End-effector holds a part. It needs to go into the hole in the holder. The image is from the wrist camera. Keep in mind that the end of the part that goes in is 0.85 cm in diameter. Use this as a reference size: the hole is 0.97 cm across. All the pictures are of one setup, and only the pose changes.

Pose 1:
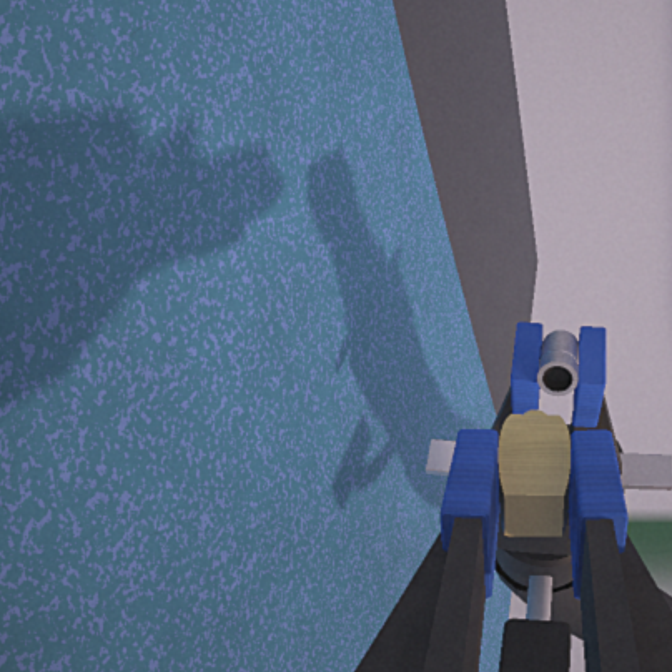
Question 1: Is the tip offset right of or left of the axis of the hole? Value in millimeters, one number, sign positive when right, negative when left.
-5

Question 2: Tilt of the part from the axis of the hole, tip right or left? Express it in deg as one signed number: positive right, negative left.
-4
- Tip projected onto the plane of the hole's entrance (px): (542, 372)

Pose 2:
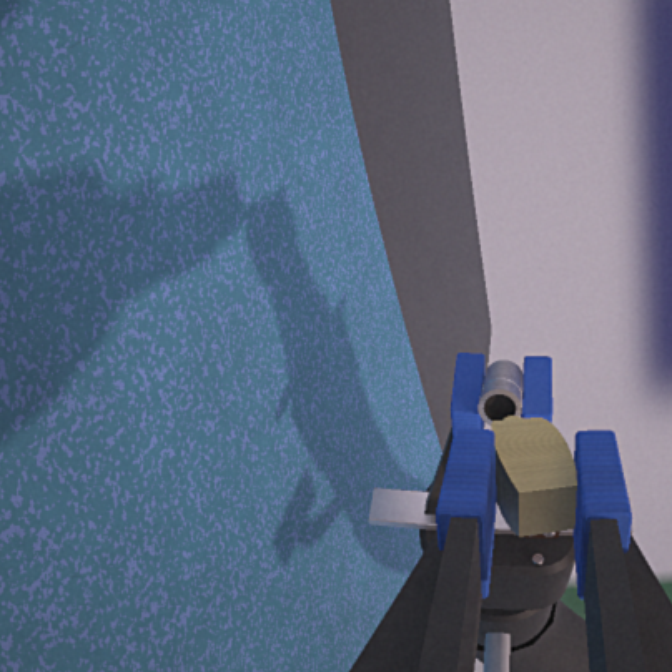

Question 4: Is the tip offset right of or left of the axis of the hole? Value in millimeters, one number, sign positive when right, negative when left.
4

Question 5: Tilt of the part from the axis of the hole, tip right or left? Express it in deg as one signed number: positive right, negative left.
-13
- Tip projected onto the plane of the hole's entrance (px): (513, 409)

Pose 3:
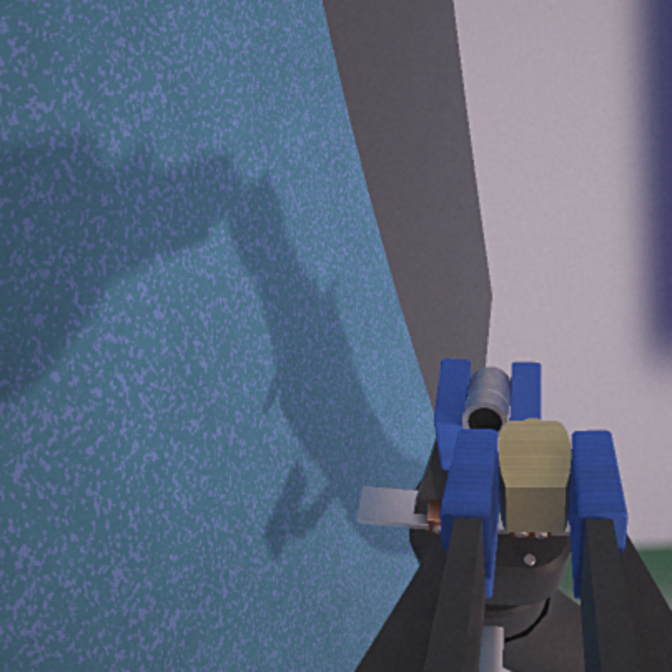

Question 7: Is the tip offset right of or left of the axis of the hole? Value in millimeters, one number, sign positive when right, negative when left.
14

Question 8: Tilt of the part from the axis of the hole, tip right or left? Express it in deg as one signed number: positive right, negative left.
-1
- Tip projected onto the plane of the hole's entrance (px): (533, 427)

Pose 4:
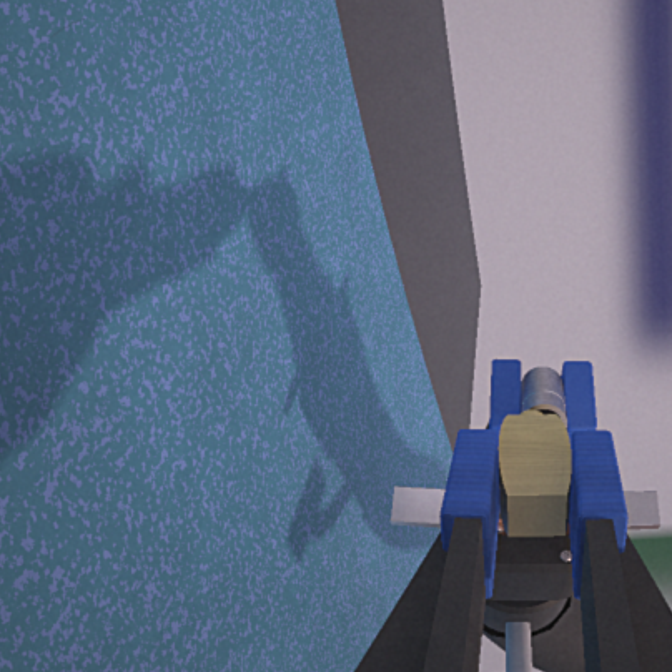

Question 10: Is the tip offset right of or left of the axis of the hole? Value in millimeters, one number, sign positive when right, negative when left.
-4

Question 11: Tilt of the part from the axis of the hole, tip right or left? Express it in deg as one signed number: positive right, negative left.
-1
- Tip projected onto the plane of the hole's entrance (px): (531, 419)

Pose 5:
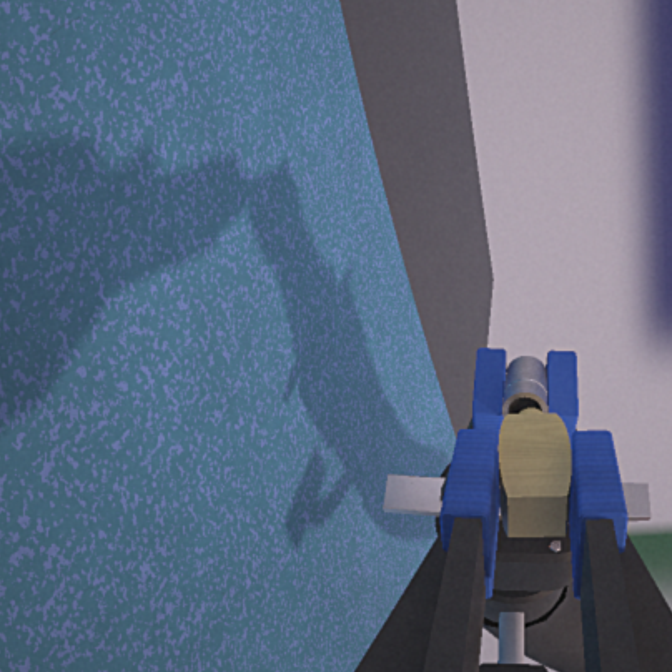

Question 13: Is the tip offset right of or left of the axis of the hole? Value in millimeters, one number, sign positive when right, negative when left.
2

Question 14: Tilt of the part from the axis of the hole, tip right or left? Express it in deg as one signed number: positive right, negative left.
-3
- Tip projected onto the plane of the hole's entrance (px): (531, 411)

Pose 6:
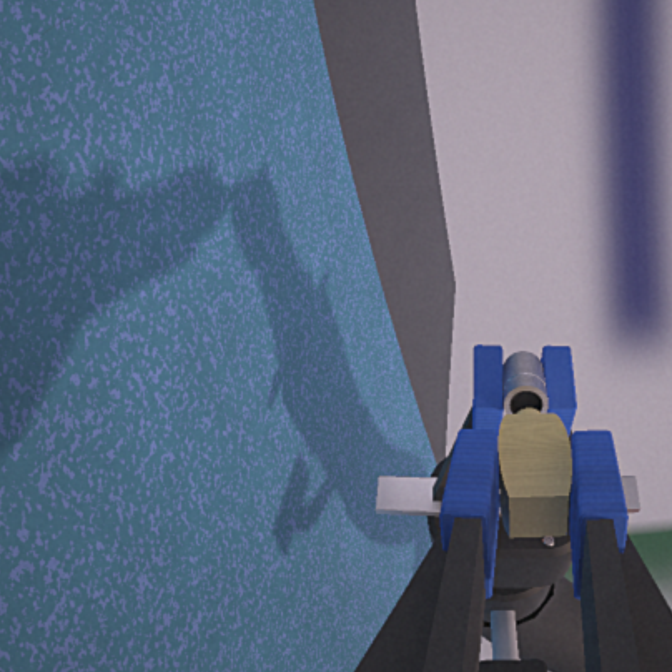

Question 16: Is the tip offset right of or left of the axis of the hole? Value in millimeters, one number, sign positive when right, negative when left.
0

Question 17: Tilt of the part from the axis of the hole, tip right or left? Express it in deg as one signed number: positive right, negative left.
0
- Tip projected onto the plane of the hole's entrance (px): (527, 404)
